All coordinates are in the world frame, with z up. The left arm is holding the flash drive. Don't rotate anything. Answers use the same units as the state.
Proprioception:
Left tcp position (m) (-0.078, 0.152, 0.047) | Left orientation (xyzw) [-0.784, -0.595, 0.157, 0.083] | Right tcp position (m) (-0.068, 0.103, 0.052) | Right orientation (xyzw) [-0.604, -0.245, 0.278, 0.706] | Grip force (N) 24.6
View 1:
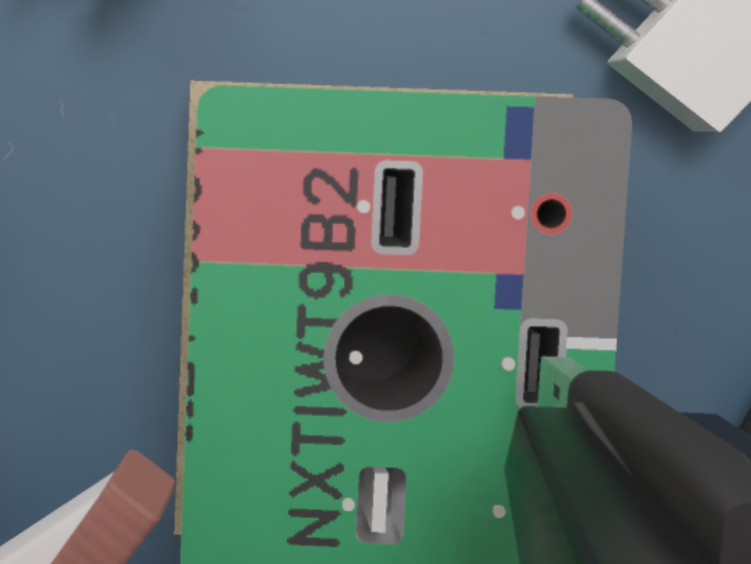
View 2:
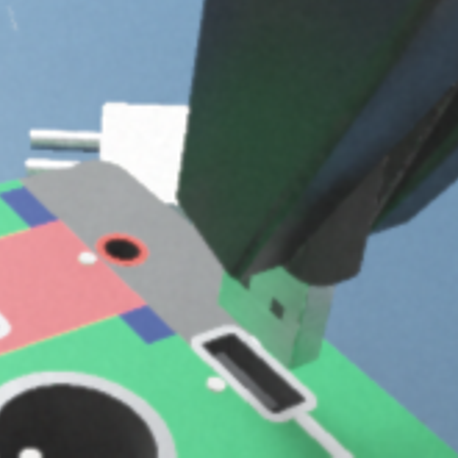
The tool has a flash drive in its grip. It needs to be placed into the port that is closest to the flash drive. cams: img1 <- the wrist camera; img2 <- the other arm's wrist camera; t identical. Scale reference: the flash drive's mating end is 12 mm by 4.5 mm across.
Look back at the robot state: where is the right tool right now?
(-0.068, 0.103, 0.052)
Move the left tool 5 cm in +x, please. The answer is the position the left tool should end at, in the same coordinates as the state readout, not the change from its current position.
(-0.028, 0.152, 0.047)
